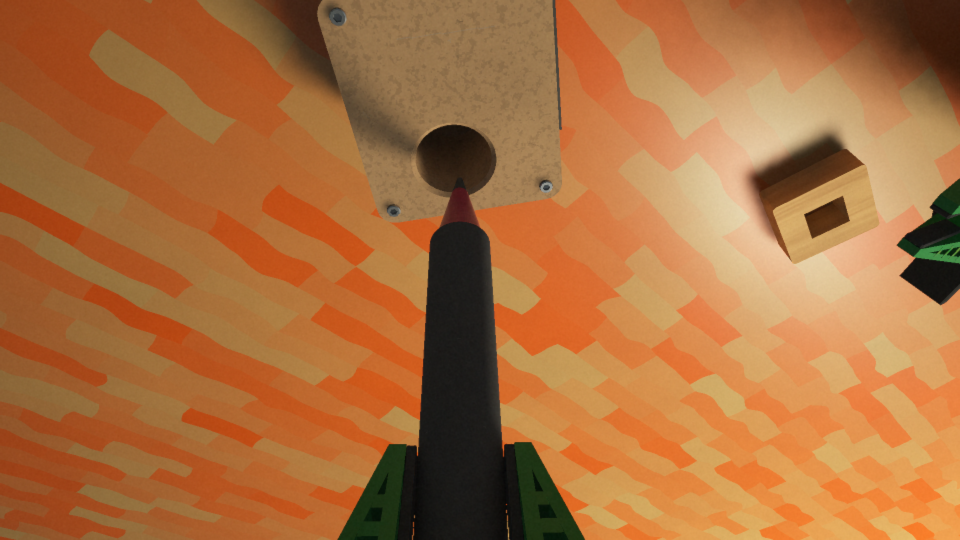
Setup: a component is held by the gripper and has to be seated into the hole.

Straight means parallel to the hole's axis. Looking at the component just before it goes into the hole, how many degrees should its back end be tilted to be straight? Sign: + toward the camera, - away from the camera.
+2°
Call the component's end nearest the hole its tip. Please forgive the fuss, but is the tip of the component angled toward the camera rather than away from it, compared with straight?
Yes
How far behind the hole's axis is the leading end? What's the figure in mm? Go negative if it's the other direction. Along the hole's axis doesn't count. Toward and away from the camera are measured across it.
6
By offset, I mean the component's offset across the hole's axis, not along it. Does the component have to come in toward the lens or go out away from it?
in
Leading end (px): (459, 179)
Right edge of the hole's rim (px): (492, 158)
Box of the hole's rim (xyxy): [415, 126, 492, 194]
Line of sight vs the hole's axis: 30°
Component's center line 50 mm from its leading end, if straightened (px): (469, 281)
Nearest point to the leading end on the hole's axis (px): (454, 164)
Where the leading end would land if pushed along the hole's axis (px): (459, 176)
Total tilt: 4°
